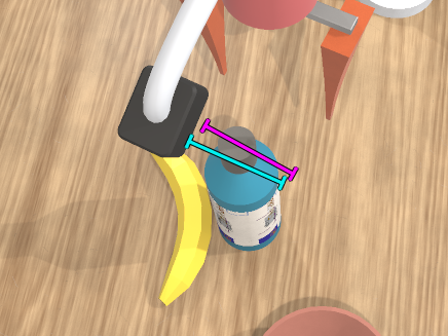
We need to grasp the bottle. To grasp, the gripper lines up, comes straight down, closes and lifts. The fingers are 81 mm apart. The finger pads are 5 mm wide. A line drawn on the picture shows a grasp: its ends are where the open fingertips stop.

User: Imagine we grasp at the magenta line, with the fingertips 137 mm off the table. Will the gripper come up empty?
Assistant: Yes
